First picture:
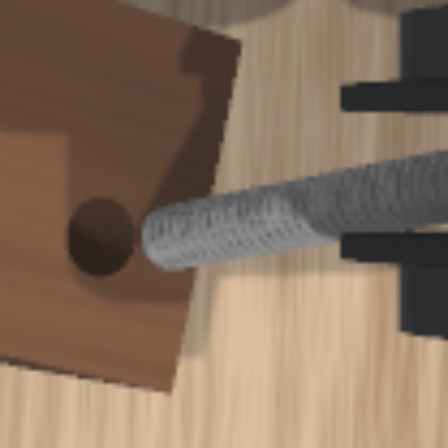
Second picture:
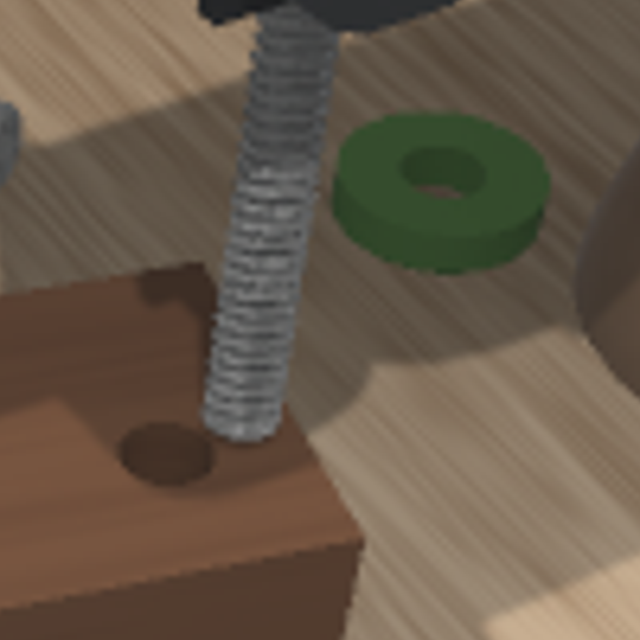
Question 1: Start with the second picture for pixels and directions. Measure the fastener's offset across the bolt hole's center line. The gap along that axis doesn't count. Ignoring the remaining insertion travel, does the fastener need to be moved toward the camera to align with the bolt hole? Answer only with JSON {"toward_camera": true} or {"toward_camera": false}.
{"toward_camera": true}

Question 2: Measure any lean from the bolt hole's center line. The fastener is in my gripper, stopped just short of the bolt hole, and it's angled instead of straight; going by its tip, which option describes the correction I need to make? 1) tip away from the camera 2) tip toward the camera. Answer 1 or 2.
1

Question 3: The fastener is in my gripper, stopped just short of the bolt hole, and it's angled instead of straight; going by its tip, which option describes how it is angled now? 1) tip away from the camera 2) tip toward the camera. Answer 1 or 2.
2

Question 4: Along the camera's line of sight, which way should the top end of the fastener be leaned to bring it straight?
Toward the camera

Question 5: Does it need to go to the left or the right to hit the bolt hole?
left

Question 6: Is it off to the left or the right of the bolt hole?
right

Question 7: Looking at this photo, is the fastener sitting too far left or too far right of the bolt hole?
It's sitting too far right.
